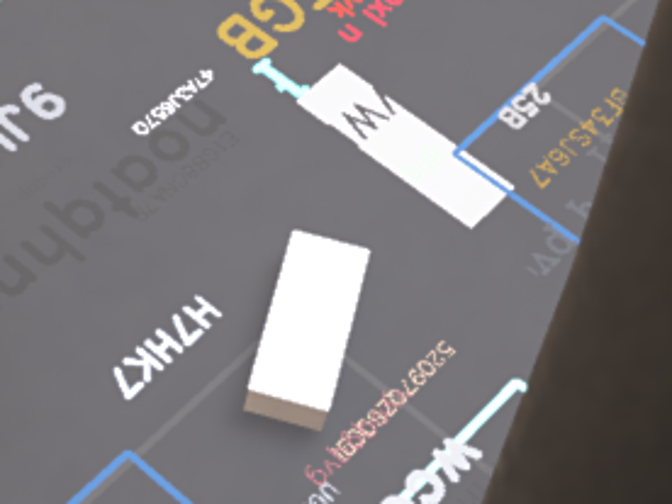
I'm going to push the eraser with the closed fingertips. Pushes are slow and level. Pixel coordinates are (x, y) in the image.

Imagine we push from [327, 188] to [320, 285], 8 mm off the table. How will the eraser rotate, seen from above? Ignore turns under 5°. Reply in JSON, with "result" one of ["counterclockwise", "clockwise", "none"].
{"result": "none"}
